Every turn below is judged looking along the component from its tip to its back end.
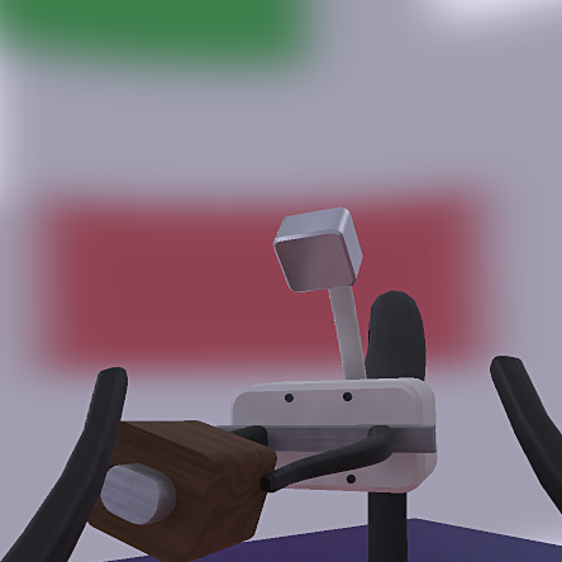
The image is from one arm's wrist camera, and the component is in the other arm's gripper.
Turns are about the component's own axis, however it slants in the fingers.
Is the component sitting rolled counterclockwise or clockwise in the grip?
Clockwise
